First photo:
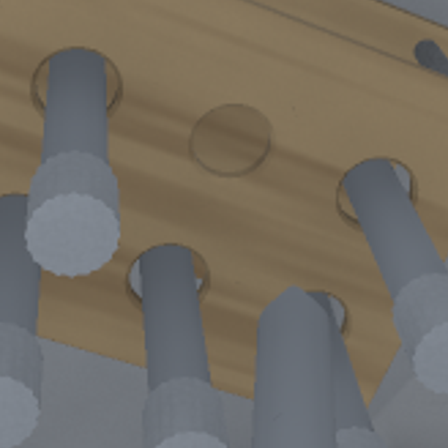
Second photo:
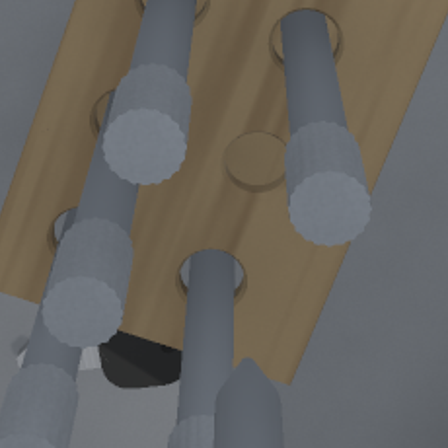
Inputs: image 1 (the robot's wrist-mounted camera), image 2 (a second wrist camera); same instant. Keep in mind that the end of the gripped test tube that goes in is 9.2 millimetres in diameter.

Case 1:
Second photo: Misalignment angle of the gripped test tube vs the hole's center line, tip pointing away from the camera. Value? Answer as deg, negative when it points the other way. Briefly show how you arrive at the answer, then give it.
If it were straight, the gripped test tube would be seen about 44° from end-on
It's seen about 35° from end-on
Its back end leans 44 - 35 = 9° toward the camera, so its tip points away from the camera
=> 9
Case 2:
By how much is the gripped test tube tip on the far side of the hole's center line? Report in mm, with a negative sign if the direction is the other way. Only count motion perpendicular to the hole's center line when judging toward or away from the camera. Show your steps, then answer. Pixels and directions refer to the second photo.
The second photo: tip at (247, 365), hole at (257, 165)
The first photo: tip at (293, 293), hole at (232, 144)
Let g be the gap along the axis, d the offset away from the second photo's camera, and s the offset to the right in the second photo
s ≈ -2.2 mm
In the second photo it looks 26.8 mm out along the axis: 0.56 g + 0.83 d + 0.01 s = 26.8
In the first photo it looks 3.0 mm across the axis (right is positive): 0.96 d + 0.28 s = 3.0
Solving: g = 42.3 mm, d = 3.8 mm
=> 3.8
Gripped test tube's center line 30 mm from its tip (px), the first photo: (294, 436)
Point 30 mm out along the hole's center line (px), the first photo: (255, 233)
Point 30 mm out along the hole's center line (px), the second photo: (260, 280)
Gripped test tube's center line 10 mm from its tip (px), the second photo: (248, 415)
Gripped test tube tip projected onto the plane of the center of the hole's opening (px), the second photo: (246, 182)
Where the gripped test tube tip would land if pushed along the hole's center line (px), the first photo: (254, 156)
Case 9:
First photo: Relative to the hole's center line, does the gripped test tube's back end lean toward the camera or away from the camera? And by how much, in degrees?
Toward, 3°
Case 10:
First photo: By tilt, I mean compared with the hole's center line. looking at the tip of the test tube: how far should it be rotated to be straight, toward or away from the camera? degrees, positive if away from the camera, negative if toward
-3°
